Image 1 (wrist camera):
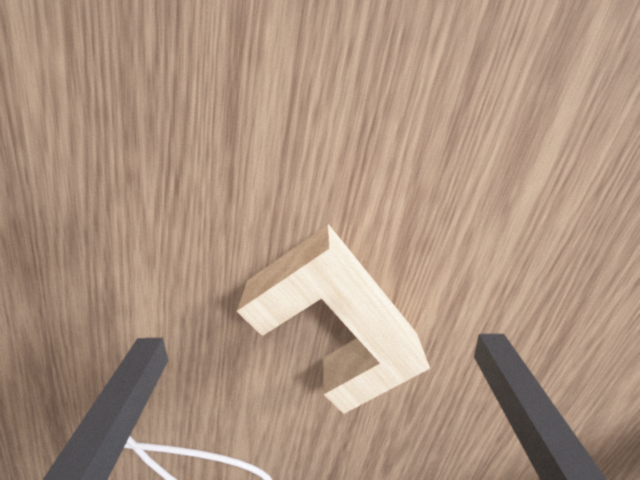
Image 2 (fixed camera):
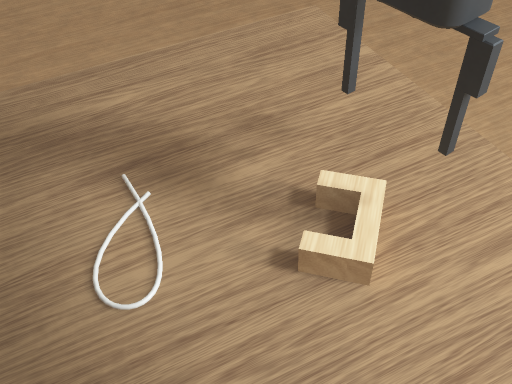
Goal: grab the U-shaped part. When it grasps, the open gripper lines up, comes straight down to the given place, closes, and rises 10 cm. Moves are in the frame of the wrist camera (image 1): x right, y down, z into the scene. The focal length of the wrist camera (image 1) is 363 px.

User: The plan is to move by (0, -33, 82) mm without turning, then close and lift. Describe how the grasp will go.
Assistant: It slips out as the fingers close.

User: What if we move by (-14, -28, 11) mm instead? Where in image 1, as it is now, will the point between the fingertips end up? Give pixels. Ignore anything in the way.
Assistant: (283, 265)

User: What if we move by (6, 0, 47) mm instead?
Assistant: (333, 318)

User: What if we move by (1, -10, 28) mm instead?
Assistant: (323, 303)

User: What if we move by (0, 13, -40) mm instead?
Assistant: (321, 449)

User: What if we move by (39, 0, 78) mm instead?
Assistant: (389, 306)

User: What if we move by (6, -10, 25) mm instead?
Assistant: (334, 306)

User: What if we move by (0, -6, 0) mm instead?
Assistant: (321, 330)

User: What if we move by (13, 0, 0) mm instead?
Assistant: (358, 347)
